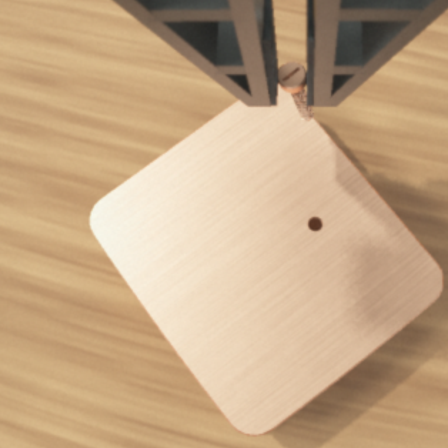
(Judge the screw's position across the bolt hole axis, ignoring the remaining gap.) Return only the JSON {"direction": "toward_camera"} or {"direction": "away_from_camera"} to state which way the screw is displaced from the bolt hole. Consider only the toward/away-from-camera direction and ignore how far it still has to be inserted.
{"direction": "away_from_camera"}
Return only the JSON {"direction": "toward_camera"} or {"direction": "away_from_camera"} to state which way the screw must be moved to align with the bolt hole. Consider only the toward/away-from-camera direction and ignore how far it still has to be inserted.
{"direction": "toward_camera"}
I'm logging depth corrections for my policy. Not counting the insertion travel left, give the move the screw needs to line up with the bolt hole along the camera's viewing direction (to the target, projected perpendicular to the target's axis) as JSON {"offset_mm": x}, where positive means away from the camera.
{"offset_mm": -22}
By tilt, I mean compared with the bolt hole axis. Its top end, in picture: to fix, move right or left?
right
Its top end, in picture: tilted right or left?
left
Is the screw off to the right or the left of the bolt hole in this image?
The left
